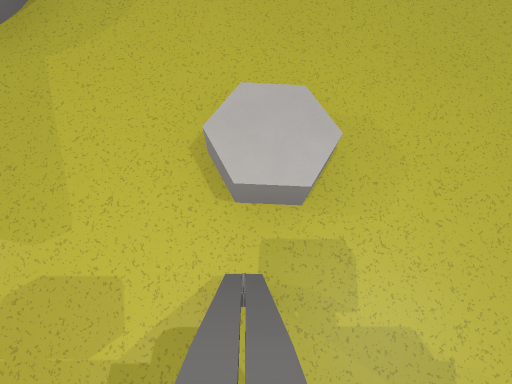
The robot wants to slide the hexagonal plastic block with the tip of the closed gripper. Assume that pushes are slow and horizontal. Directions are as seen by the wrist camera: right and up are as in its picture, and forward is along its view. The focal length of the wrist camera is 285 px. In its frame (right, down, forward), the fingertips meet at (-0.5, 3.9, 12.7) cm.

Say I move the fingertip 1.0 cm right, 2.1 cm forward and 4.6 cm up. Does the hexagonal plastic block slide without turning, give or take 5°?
Yes.

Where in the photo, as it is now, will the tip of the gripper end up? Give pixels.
(264, 178)
